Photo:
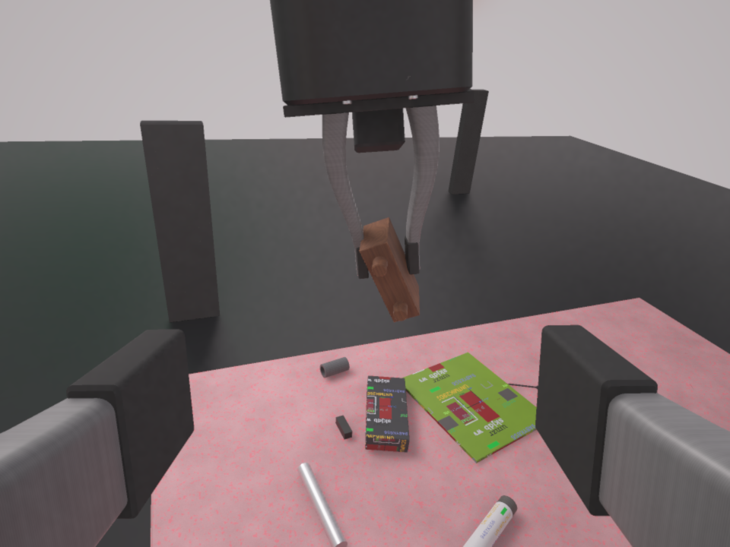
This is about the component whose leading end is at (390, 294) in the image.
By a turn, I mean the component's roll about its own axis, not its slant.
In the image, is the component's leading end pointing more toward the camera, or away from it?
Toward
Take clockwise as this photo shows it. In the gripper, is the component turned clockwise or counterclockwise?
Counterclockwise
